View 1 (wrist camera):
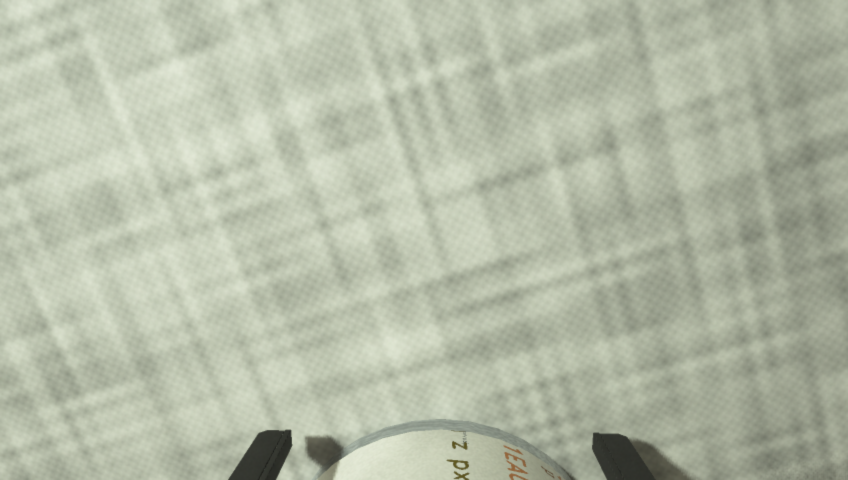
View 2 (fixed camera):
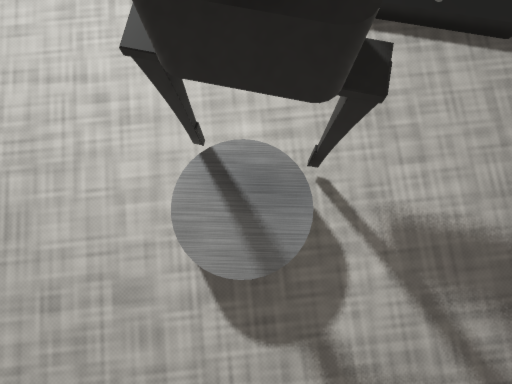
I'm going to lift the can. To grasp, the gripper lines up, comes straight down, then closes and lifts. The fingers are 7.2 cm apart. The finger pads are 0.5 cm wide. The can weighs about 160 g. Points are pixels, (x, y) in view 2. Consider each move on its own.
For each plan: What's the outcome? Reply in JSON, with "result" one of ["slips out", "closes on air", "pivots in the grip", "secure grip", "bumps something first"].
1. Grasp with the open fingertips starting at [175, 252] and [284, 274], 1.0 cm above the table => {"result": "slips out"}
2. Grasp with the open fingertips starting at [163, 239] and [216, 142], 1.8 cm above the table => {"result": "slips out"}
